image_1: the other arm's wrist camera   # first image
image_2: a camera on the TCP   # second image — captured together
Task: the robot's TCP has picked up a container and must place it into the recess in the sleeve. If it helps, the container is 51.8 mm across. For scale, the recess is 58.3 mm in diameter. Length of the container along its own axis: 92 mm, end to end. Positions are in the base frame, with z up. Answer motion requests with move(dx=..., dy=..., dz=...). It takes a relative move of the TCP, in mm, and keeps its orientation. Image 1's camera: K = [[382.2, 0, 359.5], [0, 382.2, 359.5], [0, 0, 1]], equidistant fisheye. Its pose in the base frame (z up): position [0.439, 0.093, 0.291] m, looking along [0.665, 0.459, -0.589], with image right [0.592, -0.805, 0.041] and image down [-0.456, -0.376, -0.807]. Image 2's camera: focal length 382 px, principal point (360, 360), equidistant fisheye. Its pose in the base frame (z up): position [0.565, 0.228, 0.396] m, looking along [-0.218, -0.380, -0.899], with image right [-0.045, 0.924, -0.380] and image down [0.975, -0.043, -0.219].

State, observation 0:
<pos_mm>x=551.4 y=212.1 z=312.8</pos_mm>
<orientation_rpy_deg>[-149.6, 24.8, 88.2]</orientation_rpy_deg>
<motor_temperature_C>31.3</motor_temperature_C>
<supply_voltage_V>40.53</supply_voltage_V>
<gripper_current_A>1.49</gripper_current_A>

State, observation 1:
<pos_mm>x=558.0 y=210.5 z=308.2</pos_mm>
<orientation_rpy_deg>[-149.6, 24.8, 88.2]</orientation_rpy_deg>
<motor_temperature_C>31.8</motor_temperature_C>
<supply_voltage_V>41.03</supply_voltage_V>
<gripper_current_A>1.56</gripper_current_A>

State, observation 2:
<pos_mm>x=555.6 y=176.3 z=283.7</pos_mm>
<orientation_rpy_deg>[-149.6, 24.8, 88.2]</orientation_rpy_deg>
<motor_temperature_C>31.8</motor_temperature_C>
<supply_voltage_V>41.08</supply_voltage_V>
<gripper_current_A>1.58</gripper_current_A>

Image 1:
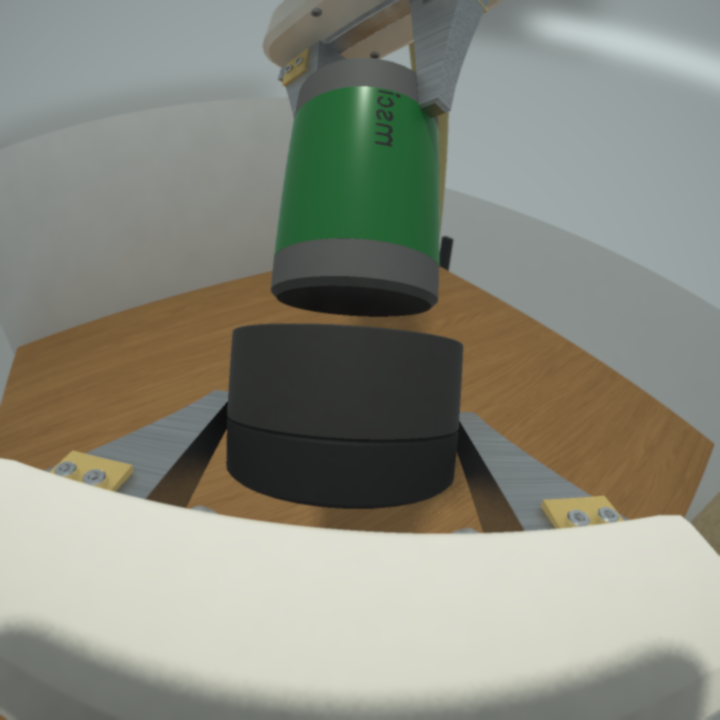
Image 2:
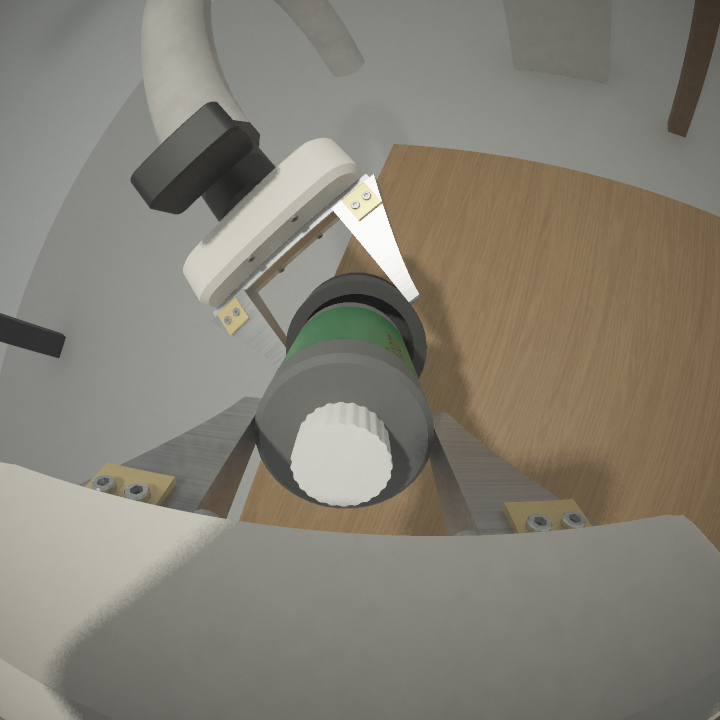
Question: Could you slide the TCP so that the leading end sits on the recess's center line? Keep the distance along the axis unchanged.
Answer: move(dx=1.1, dy=2.3, dz=-1.7)
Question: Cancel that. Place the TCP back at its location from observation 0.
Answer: move(dx=-4.2, dy=35.8, dz=29.1)
